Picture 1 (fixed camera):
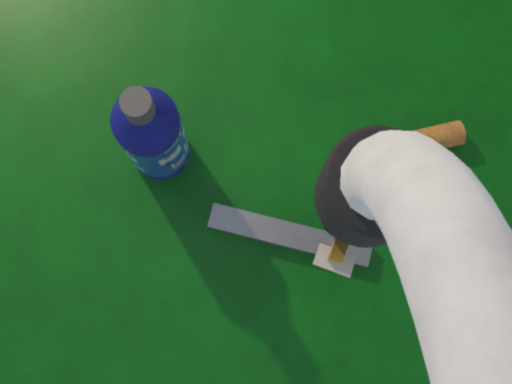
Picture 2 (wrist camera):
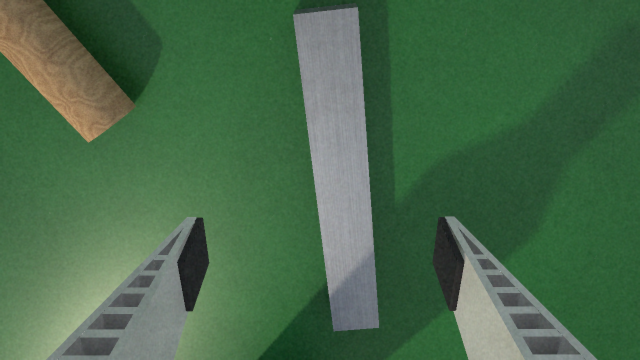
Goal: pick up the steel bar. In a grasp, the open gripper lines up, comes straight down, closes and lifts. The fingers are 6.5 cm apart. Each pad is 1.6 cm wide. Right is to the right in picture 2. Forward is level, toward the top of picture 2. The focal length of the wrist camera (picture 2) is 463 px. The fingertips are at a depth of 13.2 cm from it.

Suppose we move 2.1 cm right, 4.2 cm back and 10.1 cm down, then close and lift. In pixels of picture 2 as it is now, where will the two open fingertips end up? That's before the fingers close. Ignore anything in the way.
(299, 194) and (424, 194)

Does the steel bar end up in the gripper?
Yes

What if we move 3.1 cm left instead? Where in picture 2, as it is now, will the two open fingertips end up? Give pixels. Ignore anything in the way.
(99, 240) and (327, 239)

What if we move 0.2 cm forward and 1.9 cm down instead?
(219, 201) and (423, 201)

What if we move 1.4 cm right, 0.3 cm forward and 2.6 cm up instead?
(241, 291) and (521, 291)

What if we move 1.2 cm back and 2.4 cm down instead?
(225, 229) and (415, 228)

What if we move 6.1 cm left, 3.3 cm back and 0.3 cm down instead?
(30, 320) and (231, 319)

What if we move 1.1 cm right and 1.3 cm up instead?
(236, 269) and (486, 269)

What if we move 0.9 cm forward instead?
(202, 213) and (438, 212)

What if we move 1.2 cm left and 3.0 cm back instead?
(179, 318) and (386, 318)
